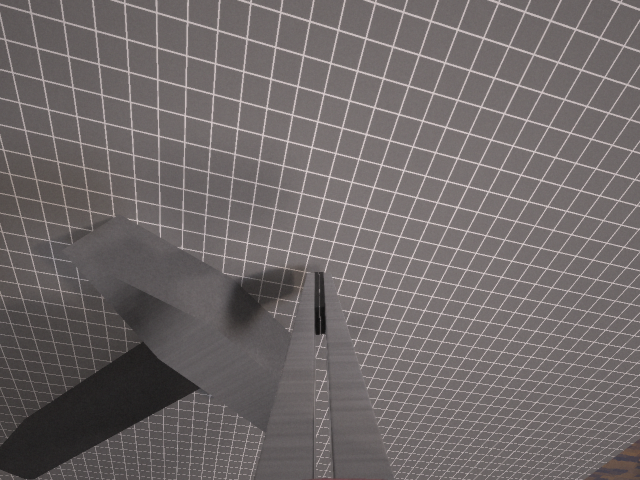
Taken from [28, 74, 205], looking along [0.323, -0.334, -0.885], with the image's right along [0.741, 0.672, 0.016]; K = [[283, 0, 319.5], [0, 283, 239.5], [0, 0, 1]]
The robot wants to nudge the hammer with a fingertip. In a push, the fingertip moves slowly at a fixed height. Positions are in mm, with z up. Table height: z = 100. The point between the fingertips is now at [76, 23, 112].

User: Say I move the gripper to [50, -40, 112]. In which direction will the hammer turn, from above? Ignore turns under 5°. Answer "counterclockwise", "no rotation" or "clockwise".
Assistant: counterclockwise

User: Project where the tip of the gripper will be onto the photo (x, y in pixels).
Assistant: [181, 339]

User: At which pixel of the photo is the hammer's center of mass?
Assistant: [217, 347]

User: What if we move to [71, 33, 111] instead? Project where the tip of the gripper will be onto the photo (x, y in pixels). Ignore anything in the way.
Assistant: [326, 260]
